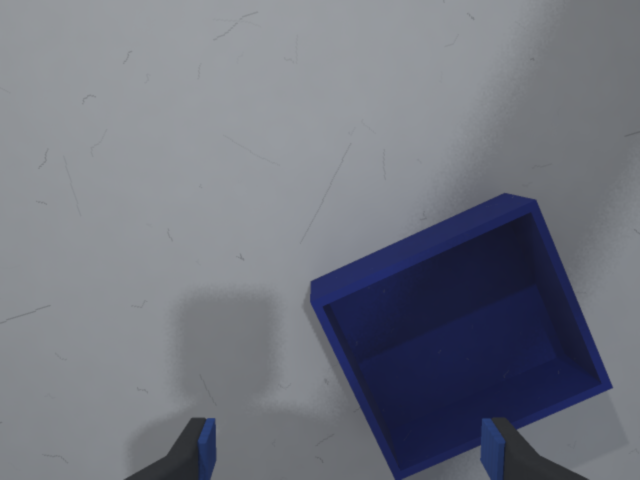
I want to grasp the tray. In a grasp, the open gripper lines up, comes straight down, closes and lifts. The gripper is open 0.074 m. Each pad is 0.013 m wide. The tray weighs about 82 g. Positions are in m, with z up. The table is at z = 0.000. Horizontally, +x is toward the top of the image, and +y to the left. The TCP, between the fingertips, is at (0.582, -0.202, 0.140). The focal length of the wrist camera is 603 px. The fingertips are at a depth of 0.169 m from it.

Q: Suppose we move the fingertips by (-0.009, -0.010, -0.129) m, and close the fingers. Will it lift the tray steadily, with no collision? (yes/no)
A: yes
